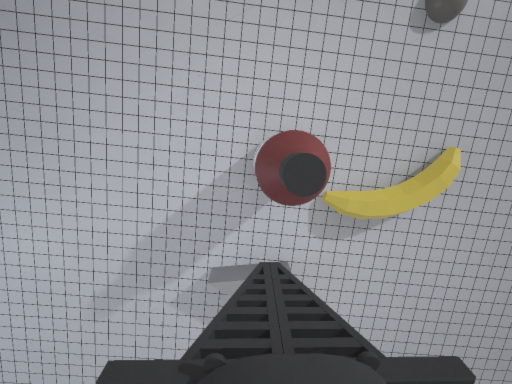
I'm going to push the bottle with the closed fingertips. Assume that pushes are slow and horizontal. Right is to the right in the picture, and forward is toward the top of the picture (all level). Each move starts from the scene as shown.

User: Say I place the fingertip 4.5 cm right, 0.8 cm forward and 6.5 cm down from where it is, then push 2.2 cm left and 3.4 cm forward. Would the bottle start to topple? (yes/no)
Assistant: yes

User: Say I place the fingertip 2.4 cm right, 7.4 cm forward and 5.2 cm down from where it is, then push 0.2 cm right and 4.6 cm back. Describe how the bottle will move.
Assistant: It starts to tip over.
